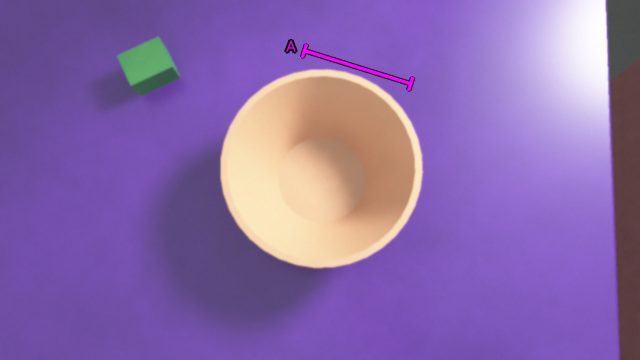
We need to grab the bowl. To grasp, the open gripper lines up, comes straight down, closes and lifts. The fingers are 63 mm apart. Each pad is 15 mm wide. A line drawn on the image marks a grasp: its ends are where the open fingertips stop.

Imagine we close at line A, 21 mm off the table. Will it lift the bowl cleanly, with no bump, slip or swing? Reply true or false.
false

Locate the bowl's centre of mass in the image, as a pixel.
[321, 174]
